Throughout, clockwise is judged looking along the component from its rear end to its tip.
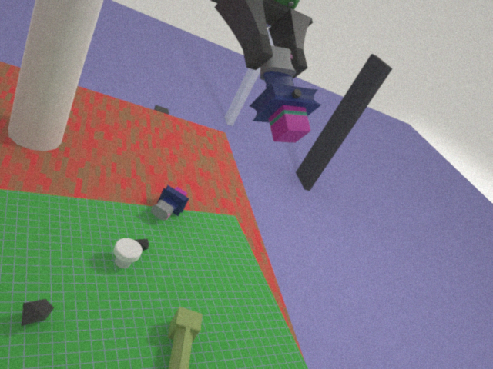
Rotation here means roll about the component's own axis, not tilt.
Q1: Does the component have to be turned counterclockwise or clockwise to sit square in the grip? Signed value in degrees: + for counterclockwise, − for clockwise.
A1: 10.3
